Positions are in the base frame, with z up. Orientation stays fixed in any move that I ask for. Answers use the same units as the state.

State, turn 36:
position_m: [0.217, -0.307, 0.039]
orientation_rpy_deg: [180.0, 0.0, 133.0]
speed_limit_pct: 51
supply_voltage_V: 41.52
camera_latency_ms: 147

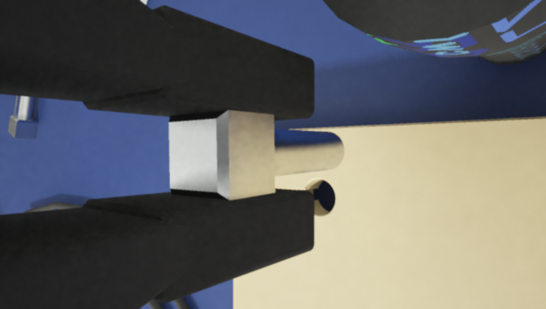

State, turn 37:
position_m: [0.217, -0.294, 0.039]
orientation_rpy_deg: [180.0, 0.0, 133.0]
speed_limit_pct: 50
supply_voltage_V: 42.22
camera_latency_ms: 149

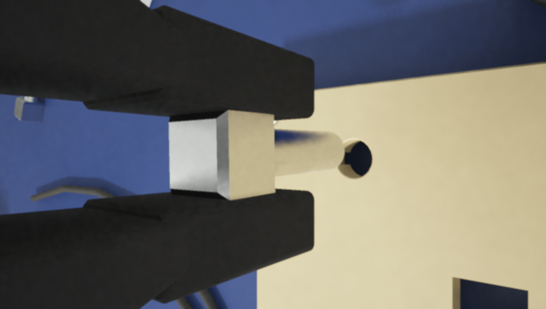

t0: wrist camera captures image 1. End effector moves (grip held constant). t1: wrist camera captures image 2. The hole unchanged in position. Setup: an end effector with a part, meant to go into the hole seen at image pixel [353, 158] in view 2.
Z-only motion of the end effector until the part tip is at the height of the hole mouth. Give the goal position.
[0.217, -0.294, 0.027]
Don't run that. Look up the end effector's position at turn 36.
[0.217, -0.307, 0.039]
